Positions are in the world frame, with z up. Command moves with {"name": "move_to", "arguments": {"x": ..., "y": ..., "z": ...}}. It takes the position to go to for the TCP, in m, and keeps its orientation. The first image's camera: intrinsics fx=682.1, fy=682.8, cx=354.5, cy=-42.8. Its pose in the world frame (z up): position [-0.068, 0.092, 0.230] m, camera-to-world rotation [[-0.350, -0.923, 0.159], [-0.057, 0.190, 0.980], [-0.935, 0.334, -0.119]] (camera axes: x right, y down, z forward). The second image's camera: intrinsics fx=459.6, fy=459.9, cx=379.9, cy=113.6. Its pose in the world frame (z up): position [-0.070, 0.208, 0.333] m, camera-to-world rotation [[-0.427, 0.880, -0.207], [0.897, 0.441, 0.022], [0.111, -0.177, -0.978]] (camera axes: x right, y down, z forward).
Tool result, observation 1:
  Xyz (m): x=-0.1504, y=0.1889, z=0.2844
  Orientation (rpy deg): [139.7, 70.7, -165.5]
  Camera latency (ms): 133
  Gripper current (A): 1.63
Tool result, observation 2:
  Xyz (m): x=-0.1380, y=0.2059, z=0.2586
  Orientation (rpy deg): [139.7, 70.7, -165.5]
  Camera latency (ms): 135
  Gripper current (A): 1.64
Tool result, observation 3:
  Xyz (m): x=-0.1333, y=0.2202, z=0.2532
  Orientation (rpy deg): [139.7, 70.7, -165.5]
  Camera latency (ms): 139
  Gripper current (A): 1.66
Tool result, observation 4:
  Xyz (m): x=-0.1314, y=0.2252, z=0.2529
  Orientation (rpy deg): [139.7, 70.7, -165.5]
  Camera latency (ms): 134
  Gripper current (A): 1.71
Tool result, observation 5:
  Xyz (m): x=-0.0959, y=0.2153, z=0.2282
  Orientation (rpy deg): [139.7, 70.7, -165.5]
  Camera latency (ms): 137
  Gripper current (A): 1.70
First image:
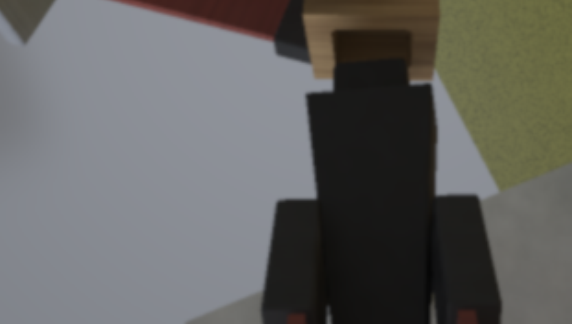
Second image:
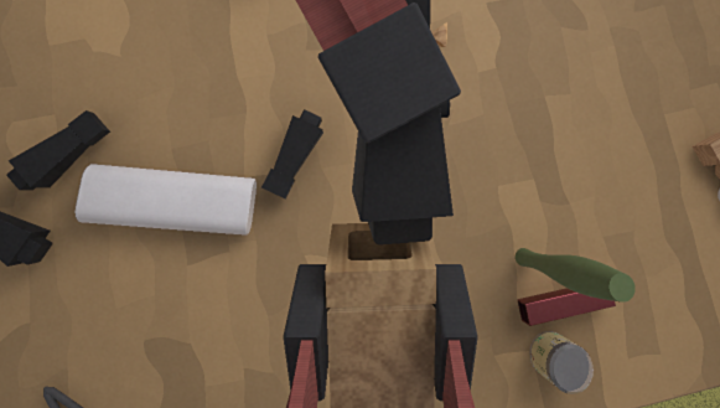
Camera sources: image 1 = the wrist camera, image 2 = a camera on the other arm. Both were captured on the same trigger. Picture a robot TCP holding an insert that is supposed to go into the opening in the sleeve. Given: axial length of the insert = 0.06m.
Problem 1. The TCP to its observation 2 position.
{"name": "move_to", "arguments": {"x": -0.1380, "y": 0.2059, "z": 0.2586}}

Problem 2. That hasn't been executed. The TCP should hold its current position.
{"name": "move_to", "arguments": {"x": -0.0959, "y": 0.2153, "z": 0.2282}}

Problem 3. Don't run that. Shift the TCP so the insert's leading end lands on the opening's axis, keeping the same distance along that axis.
{"name": "move_to", "arguments": {"x": -0.0936, "y": 0.2110, "z": 0.2280}}
